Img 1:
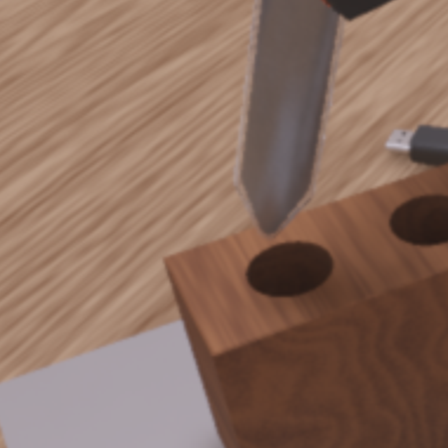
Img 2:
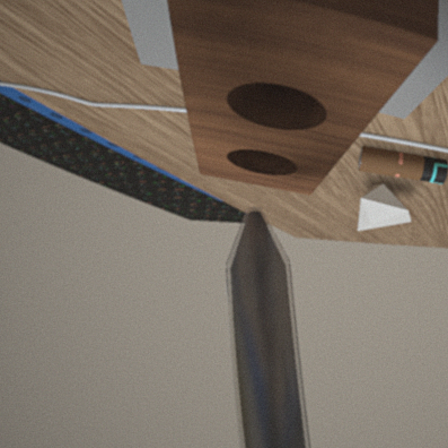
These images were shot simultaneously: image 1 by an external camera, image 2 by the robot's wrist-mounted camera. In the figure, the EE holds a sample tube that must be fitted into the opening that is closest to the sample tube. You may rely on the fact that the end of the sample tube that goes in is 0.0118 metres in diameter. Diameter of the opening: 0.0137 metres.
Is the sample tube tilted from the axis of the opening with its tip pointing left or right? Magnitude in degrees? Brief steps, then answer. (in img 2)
Tip at (254, 209)
30 mm back along its center line: (267, 373)
If it were straight, that would be at (229, 369)
The difference has a component of 36.5 px right
At about 5.71 px/mm, that's 36.5 / 5.71 = 6.4 mm
Its rear end leans asin(6.4 / 30) = 12° that way, so its tip points left
Answer: left, 12°
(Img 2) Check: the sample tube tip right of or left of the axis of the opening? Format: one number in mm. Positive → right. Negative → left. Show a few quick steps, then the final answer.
Tip at (254, 209), opening at (262, 163)
Gap along the axis ≈ 8.6 mm
Pushed straight in, it lands at (262, 166)
Its miss has a component of 1.1 px right
Scale that way ≈ 5.23 px/mm
Offset = 1.1 / 5.23 = 0.2 mm
Answer: 0.2
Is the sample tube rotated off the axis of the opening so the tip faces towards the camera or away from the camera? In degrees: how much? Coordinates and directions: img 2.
away, 12°
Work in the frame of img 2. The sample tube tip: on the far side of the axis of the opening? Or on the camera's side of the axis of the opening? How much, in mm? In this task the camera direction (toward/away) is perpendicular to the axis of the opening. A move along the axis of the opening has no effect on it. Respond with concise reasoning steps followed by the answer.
Img 2: tip at (254, 209), opening at (262, 163)
Img 1: tip at (267, 232), opening at (289, 268)
Let g be the gap along the axis, d the offset away from img 2's camera, and s the offset to the right in img 2
s ≈ 0.2 mm
In img 2 it looks 8.8 mm out along the axis: 0.95 g + 0.31 d = 8.8
In img 1 it looks -2.0 mm across the axis (right is positive): -0.97 d + 0.23 s = -2.0
Solving: g = 8.6 mm, d = 2.1 mm
Answer: far side, 2.1 mm
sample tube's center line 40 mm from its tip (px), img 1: (298, 23)
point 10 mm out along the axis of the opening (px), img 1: (278, 219)
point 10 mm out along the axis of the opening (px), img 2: (252, 214)
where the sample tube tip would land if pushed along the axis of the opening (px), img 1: (277, 273)
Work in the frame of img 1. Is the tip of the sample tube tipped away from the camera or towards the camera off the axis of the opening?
away
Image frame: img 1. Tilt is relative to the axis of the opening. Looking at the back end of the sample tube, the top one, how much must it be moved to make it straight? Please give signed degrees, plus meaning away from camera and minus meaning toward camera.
+10°
